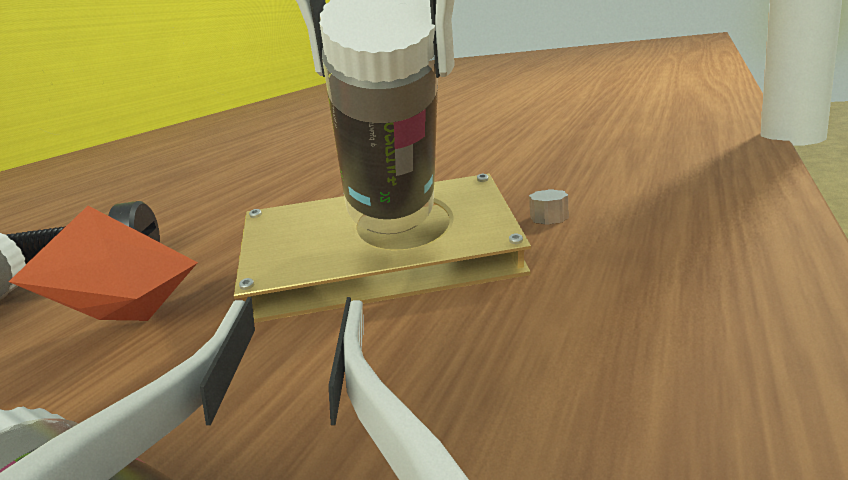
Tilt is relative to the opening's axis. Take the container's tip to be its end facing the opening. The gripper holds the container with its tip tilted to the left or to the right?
The tip is tilted to the left.
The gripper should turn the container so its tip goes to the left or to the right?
So the tip goes to the right.
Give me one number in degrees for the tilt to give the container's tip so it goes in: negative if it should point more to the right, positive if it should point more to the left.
-3°
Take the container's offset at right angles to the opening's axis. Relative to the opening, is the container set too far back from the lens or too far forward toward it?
Too far forward toward the lens, 4.9 mm.
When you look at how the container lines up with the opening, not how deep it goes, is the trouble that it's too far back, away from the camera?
No
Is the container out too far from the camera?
No
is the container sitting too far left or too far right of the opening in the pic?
too far left
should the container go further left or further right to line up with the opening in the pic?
further right
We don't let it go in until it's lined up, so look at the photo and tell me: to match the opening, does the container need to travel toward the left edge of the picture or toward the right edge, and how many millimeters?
Toward the right edge, 5.2 mm
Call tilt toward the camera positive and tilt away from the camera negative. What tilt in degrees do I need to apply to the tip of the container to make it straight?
+20°
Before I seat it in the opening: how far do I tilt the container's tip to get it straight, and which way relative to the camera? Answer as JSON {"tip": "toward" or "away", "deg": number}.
{"tip": "toward", "deg": 20}
